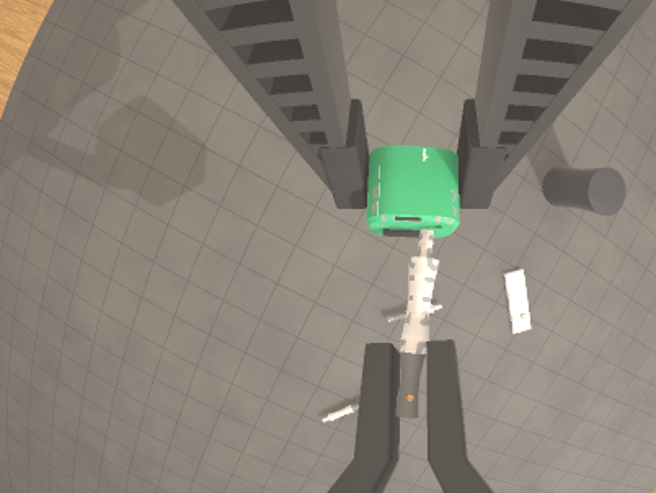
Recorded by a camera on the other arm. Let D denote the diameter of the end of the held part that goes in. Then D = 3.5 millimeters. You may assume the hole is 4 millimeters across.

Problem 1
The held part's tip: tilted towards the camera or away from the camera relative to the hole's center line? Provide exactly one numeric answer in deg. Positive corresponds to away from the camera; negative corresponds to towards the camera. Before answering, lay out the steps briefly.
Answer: If it were straight, the held part would be seen about 76° from end-on
It's seen about 77° from end-on
Its back end leans 77 - 76 = 1° away from the camera, so its tip points towards the camera
Final answer: -1
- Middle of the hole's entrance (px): (434, 227)
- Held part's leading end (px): (427, 231)
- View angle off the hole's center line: 76°
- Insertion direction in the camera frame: [0.02, -0.98, 0.17]
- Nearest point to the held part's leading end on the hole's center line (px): (434, 230)
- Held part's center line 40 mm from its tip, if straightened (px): (424, 394)
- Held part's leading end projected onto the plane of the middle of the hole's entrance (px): (427, 227)
